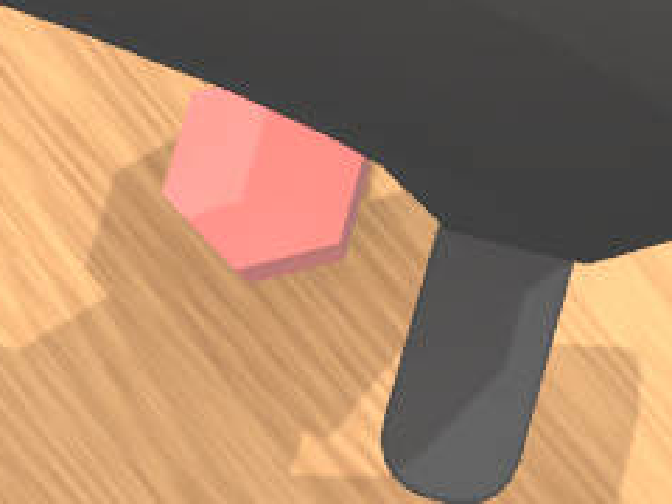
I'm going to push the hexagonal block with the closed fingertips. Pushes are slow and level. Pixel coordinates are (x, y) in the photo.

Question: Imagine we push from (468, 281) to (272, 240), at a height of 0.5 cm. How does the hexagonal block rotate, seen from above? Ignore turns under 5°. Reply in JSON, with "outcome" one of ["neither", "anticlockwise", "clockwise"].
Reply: {"outcome": "clockwise"}
